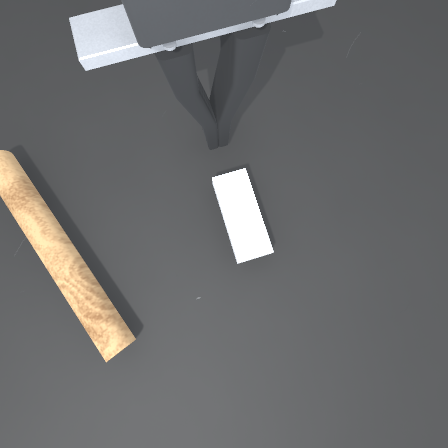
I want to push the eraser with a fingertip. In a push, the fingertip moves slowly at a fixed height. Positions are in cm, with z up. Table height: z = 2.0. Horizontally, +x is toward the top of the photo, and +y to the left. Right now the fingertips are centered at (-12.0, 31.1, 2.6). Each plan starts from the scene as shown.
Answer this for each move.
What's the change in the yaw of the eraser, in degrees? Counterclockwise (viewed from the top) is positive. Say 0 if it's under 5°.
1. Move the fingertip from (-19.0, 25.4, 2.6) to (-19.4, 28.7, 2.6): -26
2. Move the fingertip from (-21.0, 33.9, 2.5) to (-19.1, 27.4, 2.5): 51
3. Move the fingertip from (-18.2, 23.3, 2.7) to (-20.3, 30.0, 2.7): -49
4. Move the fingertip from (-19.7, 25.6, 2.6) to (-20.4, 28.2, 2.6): -23
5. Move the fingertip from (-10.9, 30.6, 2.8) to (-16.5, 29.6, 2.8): 0
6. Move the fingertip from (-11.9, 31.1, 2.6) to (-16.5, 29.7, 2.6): 0
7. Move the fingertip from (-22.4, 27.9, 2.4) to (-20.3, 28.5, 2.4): 0
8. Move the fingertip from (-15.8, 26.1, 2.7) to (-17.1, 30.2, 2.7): 31
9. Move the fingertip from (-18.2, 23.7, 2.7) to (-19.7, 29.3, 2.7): -38
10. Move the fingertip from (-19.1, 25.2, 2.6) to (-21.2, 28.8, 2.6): -35
